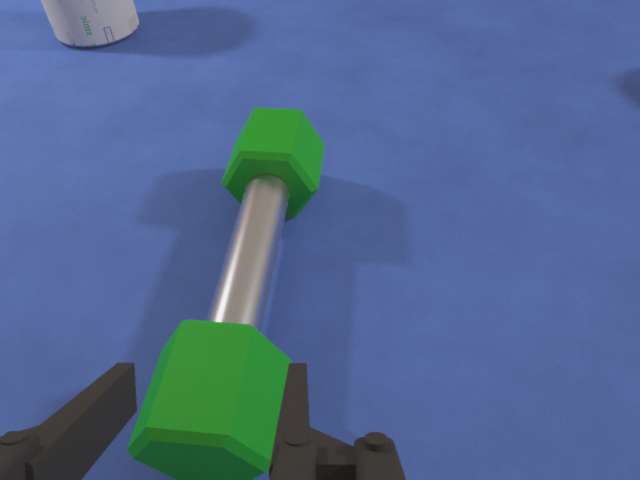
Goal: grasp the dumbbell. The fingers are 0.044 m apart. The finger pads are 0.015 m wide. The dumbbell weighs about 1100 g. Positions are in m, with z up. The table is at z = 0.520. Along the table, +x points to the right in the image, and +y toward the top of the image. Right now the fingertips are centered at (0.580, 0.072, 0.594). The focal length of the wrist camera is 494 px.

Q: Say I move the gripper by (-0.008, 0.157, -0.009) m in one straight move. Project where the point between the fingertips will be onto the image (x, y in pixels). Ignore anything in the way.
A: (245, 110)

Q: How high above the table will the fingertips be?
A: 0.064 m

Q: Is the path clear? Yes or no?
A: Yes

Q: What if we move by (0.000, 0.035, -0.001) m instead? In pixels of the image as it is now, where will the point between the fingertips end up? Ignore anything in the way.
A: (228, 290)

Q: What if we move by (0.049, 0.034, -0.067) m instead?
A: (362, 384)

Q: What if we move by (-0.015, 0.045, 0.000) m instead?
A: (187, 265)

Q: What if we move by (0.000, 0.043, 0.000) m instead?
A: (230, 270)

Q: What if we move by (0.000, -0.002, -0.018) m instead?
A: (221, 420)

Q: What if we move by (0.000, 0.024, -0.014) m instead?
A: (229, 338)

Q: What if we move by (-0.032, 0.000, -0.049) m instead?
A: (147, 450)
